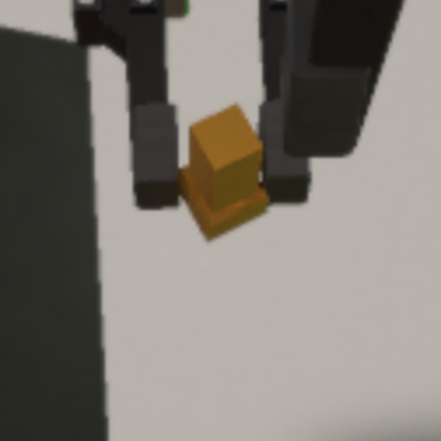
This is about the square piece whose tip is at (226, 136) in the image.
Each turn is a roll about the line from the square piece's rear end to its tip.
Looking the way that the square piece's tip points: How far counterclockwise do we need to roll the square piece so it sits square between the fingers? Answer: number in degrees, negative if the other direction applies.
25

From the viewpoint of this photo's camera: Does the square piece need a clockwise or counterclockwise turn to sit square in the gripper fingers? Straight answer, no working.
Clockwise

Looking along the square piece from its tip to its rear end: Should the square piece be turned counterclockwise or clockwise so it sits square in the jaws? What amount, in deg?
25 degrees clockwise

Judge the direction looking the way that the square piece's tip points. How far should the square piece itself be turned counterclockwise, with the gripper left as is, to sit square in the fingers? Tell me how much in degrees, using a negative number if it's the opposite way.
25
